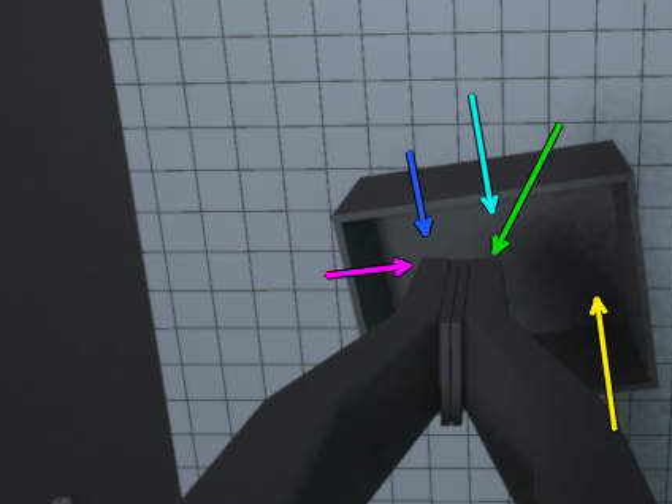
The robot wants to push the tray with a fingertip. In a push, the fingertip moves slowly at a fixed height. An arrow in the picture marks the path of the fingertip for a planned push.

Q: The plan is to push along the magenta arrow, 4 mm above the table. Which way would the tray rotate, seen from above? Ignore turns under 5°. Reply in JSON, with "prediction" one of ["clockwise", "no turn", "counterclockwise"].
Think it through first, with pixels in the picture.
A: The push goes from [327, 275] to [408, 265].
In the picture, it goes mostly right.
The center of mass is at [500, 269]. Projected to the push's height, it's at [500, 255].
The push's line passes through the center of mass.
Pushing right, through the center of mass, slides it with almost no turn.
Answer: {"prediction": "no turn"}
